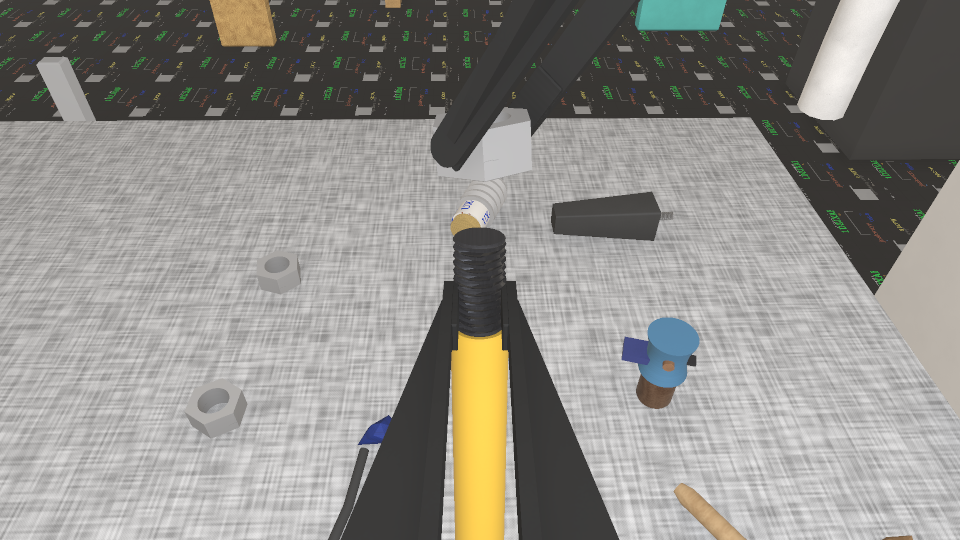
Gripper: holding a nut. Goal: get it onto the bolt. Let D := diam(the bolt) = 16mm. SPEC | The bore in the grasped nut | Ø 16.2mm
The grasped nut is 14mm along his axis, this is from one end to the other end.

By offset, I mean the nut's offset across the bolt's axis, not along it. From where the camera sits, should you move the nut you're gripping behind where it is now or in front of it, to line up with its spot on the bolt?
In front
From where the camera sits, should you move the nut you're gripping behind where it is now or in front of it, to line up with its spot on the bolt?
In front
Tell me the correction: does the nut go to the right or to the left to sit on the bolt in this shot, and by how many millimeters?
To the left, 1.4 millimeters
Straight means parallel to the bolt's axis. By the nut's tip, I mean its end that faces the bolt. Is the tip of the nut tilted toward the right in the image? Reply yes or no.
yes
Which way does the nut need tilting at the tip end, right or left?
Left
